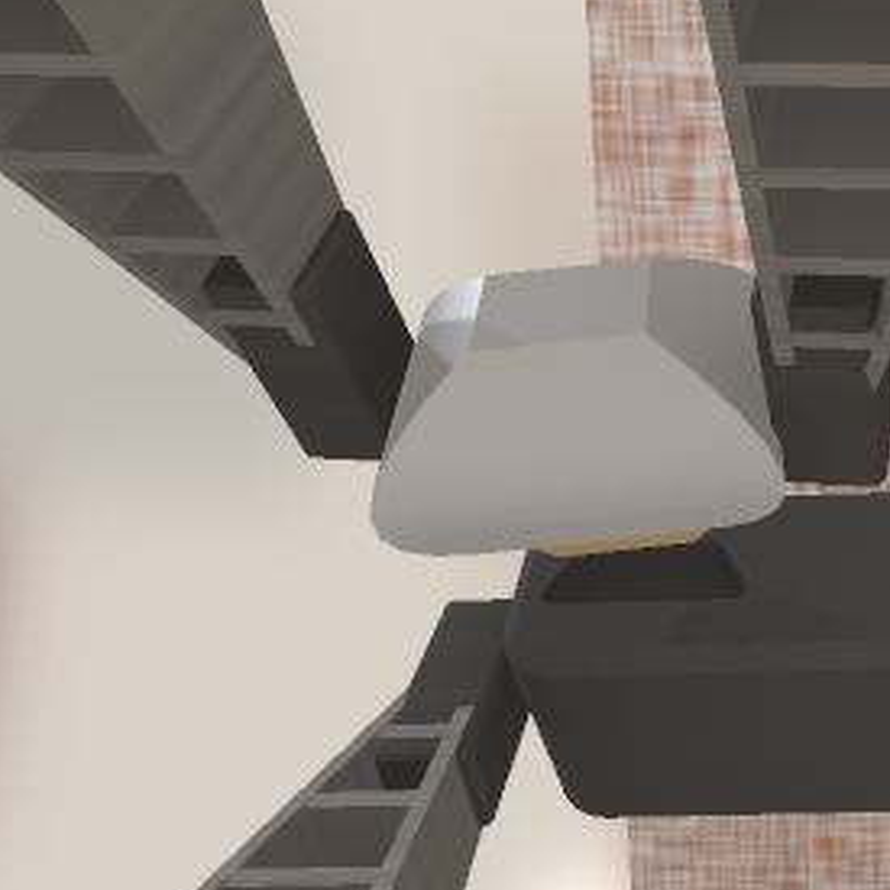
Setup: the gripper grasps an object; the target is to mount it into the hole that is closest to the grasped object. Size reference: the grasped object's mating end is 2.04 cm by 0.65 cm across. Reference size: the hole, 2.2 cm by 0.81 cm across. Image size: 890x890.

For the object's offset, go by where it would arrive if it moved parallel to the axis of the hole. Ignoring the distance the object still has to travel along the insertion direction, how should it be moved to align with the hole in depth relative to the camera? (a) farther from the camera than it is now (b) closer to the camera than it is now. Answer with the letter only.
b

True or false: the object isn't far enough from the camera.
False

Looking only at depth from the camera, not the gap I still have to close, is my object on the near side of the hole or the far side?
It's on the far side.

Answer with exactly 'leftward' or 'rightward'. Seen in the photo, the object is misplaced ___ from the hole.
leftward

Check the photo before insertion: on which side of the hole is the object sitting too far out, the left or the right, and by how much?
The left, 1 mm

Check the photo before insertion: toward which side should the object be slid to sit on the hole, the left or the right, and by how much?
The right, 1 mm

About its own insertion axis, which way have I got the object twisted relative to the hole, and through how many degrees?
Counterclockwise, through 6 degrees.

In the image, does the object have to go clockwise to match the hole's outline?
Yes.
